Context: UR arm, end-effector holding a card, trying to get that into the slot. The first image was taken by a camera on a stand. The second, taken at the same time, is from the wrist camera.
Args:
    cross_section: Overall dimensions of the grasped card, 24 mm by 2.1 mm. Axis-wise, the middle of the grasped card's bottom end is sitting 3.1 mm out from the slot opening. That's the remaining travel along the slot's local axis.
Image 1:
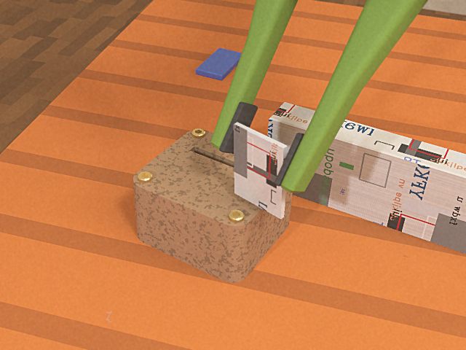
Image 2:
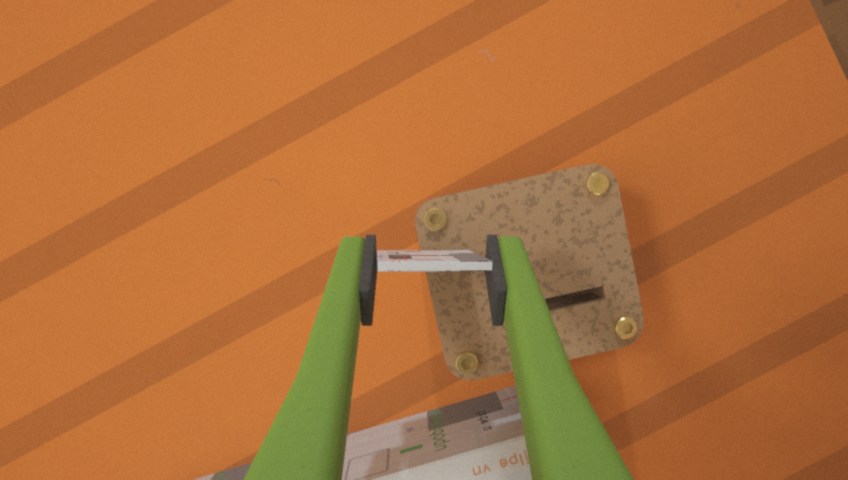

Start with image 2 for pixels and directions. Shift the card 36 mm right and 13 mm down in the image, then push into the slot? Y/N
No. Tilt the card's rear end 3° left, pivoting on its leading end. Turn it 12° counterclockwise, as seen from its rear end. Then make that move, and push it straight in.
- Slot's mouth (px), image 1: (216, 158)
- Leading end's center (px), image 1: (258, 205)
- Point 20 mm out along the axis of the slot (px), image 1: (217, 118)
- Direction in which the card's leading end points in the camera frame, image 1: [0.01, 0.82, 0.58]
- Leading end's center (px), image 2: (422, 254)
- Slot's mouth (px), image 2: (557, 302)
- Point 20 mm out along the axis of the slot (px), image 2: (578, 317)
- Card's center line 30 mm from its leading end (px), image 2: (434, 265)
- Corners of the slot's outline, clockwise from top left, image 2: (509, 306), (602, 285), (605, 299), (512, 320)
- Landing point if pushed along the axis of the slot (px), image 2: (422, 253)
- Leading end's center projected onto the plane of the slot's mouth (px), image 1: (258, 211)
